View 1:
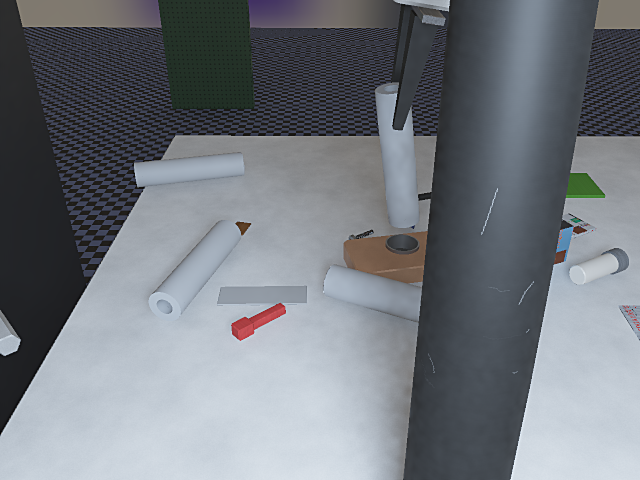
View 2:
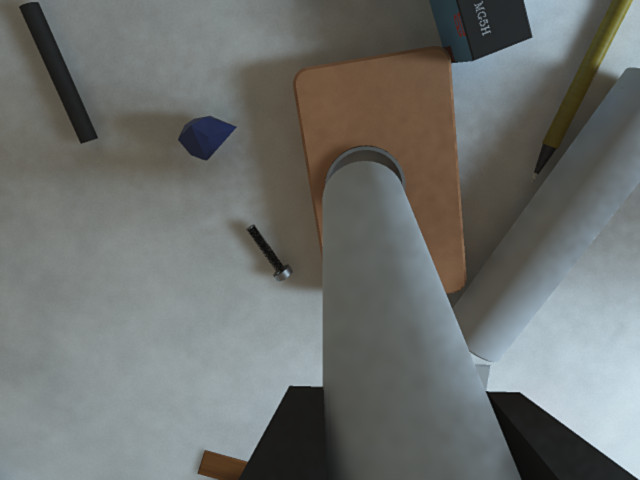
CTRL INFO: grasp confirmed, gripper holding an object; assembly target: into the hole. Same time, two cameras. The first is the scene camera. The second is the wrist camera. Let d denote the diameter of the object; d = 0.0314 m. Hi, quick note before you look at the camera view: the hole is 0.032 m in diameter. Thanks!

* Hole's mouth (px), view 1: (402, 242)
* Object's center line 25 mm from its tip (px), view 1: (402, 198)
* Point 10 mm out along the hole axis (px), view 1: (403, 234)
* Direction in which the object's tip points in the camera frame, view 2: [0.00, -0.45, 0.89]
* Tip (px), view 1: (404, 219)
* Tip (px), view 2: (363, 200)
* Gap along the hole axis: 26 mm
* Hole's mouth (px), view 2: (365, 187)
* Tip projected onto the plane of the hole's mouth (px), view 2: (359, 186)

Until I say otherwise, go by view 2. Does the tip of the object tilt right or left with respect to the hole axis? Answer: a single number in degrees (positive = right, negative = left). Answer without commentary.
-1

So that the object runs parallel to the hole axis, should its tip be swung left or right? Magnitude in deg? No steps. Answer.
1° right
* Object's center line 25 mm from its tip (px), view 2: (368, 228)
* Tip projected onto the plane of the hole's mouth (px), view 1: (402, 241)
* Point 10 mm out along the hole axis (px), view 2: (366, 192)
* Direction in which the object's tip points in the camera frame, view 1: [0.14, 0.83, 0.53]

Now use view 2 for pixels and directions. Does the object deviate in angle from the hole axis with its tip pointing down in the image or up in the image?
Up

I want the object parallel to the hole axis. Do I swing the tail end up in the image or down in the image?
Up
